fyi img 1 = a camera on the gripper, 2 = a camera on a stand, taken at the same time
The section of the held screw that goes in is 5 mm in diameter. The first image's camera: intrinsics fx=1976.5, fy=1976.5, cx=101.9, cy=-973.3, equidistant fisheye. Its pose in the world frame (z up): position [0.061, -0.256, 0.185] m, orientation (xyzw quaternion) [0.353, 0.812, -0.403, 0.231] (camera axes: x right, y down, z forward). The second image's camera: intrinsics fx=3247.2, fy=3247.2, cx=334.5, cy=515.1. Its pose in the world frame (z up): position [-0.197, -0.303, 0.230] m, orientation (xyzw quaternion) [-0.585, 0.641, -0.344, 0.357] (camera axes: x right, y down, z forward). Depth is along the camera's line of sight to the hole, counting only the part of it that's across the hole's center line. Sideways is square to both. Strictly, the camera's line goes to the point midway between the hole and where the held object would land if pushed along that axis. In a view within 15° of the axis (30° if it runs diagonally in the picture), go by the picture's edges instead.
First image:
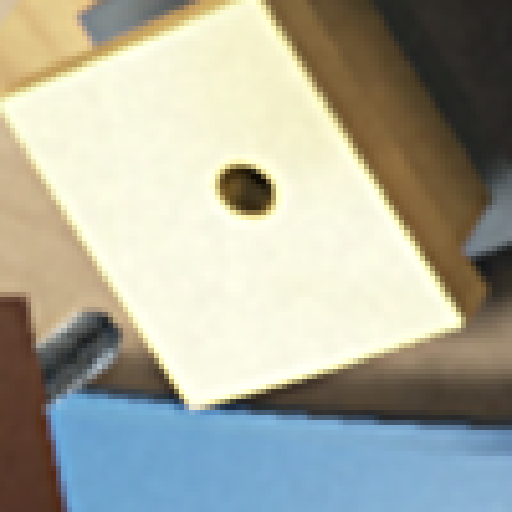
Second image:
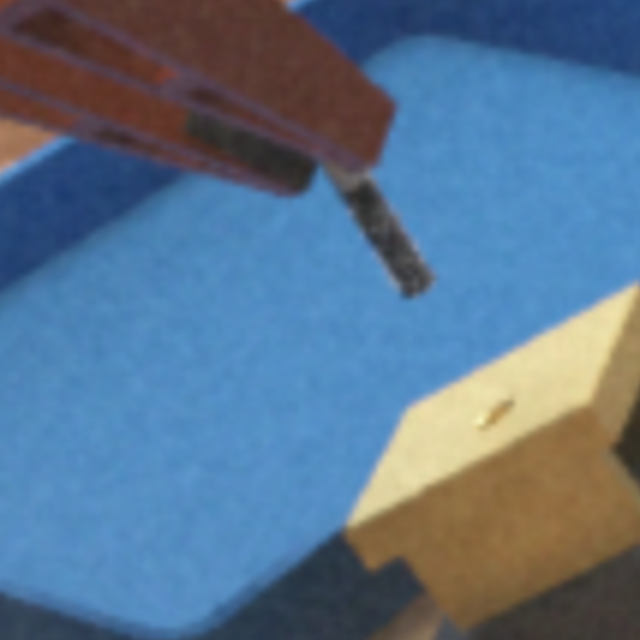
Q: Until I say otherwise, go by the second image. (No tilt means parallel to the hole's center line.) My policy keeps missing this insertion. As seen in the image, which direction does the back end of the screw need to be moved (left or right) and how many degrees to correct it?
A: Left, 3.9 degrees
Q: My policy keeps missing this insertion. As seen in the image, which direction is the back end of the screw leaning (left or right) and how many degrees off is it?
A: Right, 3.9 degrees
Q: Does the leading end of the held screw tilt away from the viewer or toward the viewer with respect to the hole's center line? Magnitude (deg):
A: 7.8° away
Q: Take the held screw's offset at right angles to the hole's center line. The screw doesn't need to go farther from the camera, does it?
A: No, it doesn't.
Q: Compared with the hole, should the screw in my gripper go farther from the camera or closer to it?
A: It should go closer to the camera.
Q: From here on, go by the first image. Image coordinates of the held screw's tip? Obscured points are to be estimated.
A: (98, 332)
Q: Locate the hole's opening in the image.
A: (246, 191)
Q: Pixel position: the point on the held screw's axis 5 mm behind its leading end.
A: (70, 354)
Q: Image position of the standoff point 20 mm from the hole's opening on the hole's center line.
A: (145, 302)
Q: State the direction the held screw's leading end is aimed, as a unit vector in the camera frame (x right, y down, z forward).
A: [0.45, 0.19, 0.87]
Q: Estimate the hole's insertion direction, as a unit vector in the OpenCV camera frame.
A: [0.46, 0.04, 0.89]
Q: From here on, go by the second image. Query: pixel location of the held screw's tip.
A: (419, 288)
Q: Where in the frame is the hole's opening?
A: (493, 415)
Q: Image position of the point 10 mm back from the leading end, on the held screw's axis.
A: (378, 222)
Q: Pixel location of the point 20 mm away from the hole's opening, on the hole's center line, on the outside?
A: (397, 285)
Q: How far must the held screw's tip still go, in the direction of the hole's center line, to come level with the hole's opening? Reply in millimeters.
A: 15.7 mm
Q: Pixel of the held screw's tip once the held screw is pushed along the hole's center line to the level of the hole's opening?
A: (493, 387)
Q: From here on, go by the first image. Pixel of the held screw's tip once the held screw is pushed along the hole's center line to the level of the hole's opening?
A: (178, 248)
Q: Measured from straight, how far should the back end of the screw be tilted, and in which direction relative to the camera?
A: 7.4°, away from the camera
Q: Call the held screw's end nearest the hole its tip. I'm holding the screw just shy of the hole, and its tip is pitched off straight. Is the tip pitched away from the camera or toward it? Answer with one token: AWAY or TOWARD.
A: AWAY
